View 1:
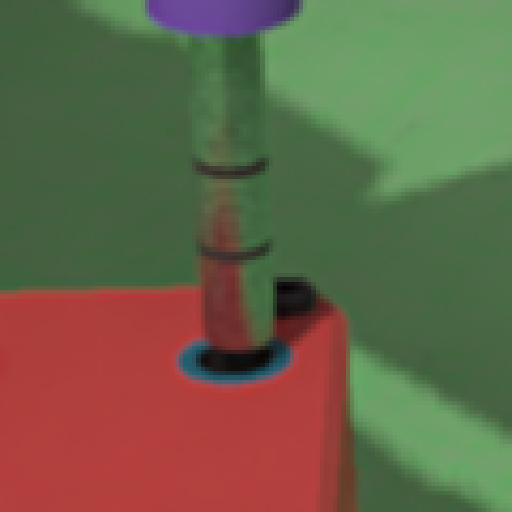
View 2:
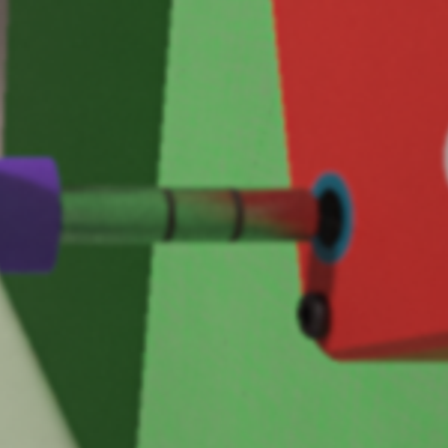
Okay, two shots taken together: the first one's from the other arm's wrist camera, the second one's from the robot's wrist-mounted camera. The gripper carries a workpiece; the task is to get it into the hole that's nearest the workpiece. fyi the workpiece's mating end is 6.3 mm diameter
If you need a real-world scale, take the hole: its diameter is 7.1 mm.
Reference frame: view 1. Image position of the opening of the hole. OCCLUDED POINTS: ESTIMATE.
(235, 358)

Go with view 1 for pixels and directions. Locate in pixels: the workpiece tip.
(238, 343)

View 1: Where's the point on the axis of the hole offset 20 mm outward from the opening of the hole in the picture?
(218, 141)

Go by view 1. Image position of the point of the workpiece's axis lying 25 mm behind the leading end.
(226, 66)

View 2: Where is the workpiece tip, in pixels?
(312, 215)

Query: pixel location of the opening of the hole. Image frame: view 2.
(329, 218)

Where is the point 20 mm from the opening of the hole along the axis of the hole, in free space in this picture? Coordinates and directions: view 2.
(153, 217)

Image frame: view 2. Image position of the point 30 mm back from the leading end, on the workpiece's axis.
(48, 215)

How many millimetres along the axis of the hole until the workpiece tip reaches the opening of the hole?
1.6 mm

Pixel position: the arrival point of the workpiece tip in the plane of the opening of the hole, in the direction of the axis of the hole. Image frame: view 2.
(326, 215)

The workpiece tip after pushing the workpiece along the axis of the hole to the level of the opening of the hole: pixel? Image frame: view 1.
(239, 360)

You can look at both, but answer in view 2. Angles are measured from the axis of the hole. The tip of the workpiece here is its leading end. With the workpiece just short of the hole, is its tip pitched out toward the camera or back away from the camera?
Out toward the camera

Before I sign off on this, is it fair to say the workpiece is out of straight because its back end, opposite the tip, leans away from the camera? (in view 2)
Yes

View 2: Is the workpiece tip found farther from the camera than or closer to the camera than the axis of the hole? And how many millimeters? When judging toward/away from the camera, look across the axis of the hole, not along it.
Farther, 0.5 mm

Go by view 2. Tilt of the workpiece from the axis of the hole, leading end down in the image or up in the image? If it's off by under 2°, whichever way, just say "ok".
ok

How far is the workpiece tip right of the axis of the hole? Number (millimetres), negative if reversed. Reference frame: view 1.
0.4
